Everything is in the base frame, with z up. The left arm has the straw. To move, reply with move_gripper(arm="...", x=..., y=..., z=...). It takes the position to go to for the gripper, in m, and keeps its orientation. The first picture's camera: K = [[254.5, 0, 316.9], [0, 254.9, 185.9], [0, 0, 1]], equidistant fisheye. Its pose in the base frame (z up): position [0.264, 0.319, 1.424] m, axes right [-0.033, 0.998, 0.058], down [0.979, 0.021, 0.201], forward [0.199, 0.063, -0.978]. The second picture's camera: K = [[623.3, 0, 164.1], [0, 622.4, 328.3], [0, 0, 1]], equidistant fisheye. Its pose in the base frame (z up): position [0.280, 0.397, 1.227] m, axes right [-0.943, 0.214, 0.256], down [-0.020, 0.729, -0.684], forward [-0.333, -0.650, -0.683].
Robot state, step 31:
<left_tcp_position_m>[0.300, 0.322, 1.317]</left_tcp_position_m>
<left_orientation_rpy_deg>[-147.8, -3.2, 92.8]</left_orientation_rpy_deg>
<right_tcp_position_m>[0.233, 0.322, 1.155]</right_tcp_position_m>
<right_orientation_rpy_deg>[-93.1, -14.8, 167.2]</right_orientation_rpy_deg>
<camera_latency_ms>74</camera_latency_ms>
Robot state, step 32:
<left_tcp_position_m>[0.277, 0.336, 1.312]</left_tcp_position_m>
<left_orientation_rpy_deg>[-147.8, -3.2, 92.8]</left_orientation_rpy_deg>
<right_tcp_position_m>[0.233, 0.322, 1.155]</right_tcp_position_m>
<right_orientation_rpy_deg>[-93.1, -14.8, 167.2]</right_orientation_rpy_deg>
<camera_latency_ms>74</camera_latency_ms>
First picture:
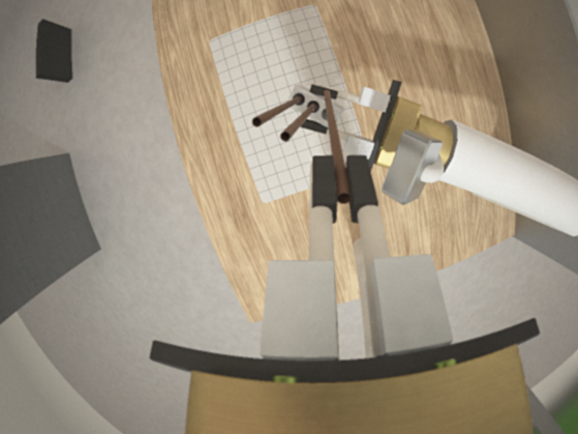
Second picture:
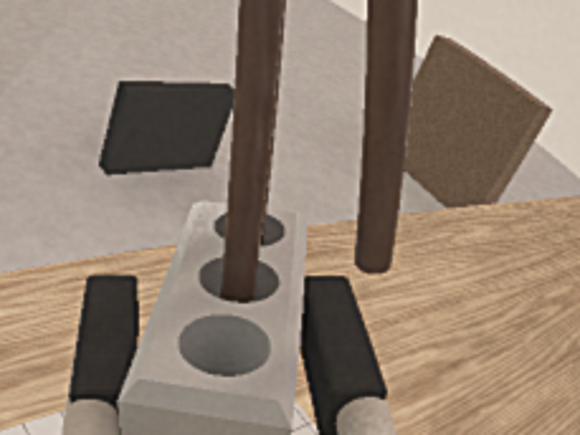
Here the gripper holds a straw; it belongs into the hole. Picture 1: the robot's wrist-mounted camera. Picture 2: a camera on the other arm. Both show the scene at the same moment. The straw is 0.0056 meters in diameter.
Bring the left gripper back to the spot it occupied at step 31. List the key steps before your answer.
Now at [0.277, 0.336, 1.312]
Move by [0.023, -0.014, 0.005]
x: 0.277 + 0.023 = 0.300
y: 0.336 - 0.014 = 0.322
z: 1.312 + 0.005 = 1.317
So: move_gripper(arm="left", x=0.300, y=0.322, z=1.317)
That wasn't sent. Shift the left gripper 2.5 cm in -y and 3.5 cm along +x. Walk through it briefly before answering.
Now at [0.277, 0.336, 1.312]
Move by [0.035, -0.025, 0.000]
x: 0.277 + 0.035 = 0.312
y: 0.336 - 0.025 = 0.311
z: 1.312 + 0.000 = 1.312
So: move_gripper(arm="left", x=0.312, y=0.311, z=1.312)
